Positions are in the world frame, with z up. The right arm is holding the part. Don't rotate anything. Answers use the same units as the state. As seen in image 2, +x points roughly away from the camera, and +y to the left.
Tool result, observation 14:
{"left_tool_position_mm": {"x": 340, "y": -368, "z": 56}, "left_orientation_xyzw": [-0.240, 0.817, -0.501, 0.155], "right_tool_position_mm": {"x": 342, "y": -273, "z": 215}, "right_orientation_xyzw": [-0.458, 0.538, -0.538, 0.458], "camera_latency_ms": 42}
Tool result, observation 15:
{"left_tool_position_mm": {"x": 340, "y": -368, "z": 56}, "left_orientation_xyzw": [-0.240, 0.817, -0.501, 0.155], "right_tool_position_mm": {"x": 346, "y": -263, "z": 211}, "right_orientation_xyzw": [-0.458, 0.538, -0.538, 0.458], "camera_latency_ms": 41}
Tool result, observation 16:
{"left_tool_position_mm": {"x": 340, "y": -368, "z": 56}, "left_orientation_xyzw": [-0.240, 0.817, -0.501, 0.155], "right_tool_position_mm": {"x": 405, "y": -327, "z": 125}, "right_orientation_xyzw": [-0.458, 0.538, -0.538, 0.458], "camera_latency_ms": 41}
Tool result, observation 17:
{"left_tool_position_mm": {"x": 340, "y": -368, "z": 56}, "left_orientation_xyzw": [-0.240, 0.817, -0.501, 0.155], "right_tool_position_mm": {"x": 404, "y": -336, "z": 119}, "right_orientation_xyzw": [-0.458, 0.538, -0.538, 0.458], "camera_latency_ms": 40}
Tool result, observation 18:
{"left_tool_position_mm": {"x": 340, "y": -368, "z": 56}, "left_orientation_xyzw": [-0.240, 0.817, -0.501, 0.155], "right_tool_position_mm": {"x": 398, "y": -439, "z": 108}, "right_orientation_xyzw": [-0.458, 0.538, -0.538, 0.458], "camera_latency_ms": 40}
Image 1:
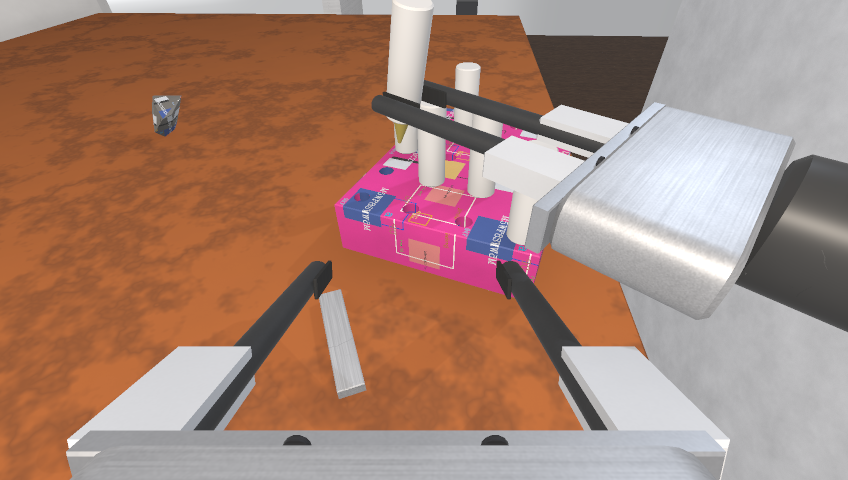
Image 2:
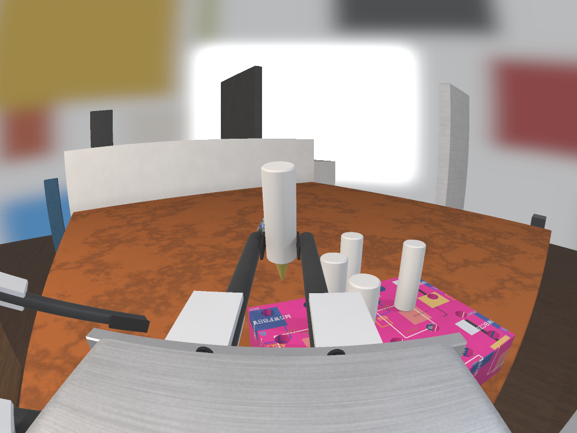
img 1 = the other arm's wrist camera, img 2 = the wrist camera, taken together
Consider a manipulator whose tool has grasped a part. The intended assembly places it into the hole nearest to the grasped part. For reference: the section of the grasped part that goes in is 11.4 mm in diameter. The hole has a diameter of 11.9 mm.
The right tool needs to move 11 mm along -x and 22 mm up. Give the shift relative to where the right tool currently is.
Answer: {"x": -11, "y": 0, "z": 22}
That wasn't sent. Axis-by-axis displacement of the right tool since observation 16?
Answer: {"x": -7, "y": -112, "z": -17}
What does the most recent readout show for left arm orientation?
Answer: [-0.240, 0.817, -0.501, 0.155]
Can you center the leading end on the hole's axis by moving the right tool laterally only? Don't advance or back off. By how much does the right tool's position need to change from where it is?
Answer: {"x": -8, "y": 2, "z": 0}
